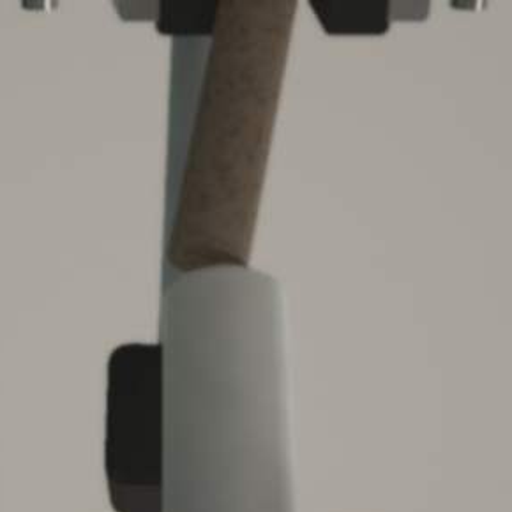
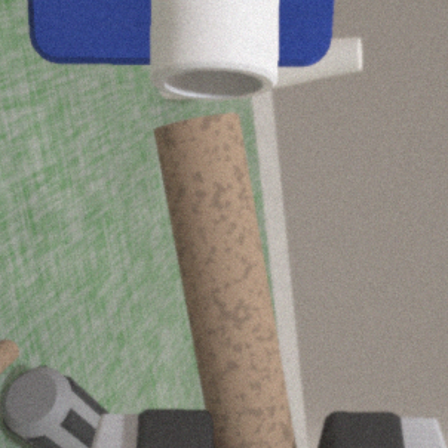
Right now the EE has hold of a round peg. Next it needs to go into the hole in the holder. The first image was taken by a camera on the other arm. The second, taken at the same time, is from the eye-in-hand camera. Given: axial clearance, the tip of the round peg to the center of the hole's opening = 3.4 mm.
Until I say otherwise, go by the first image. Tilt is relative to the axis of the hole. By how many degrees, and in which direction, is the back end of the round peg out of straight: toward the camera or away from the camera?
6°, toward the camera
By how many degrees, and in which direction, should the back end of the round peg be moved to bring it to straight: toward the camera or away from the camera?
6°, away from the camera
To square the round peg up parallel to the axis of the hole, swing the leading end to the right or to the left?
right
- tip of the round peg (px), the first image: (207, 263)
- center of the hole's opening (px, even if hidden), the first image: (224, 295)
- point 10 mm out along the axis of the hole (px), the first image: (221, 203)
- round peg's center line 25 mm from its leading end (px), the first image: (252, 35)
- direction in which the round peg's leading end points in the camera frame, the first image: [-0.19, 0.95, -0.25]
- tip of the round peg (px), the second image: (196, 122)
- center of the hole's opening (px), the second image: (213, 85)
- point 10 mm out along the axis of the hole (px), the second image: (212, 196)
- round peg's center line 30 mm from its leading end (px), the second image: (253, 442)
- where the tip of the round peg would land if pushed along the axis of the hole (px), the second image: (196, 84)
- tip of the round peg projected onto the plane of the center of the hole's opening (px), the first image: (207, 295)
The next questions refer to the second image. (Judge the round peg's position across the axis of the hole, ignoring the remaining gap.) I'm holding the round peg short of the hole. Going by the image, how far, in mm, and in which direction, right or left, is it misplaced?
1.5 mm, left
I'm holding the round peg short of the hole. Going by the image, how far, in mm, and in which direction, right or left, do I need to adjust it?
1.5 mm, right
